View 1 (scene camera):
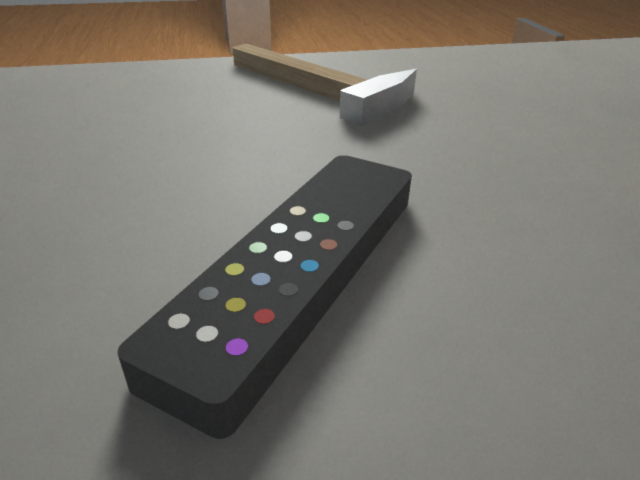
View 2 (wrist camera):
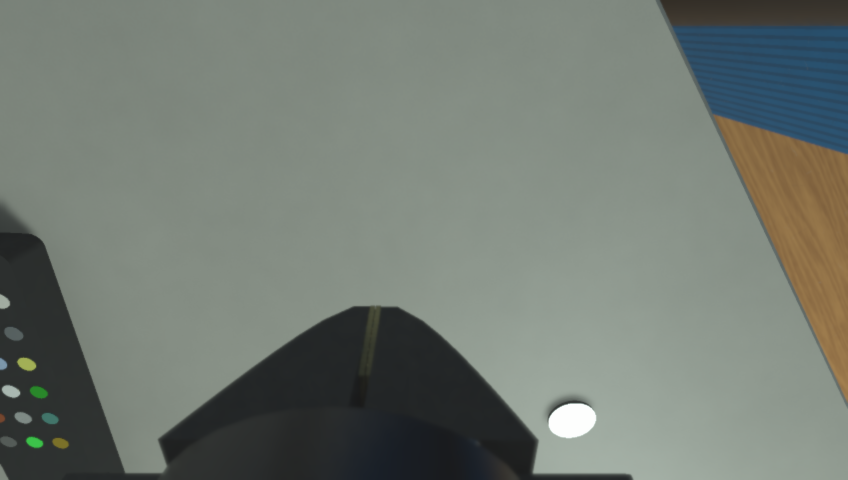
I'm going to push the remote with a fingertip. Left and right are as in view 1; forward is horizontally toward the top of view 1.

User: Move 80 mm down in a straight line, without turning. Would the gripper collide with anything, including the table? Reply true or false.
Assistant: true
